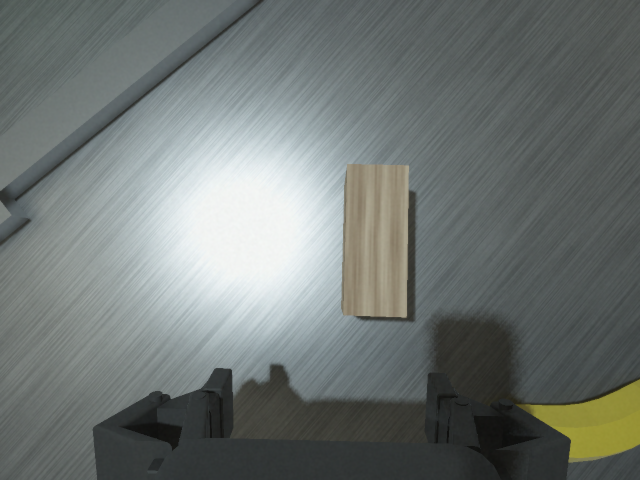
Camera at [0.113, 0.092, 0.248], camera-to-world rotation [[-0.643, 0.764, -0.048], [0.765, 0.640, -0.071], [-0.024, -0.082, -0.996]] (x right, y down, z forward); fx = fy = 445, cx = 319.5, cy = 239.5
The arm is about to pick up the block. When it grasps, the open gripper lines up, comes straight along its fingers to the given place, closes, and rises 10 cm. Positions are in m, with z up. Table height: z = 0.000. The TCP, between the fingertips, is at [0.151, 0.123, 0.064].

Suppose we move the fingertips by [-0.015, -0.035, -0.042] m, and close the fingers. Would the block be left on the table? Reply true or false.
true

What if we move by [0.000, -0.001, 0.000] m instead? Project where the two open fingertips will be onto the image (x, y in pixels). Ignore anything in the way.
[231, 397] and [424, 401]

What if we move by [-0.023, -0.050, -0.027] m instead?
[199, 275] and [362, 278]

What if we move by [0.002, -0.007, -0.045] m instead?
[239, 369] and [393, 372]

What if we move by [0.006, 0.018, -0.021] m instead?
[265, 421] and [439, 426]
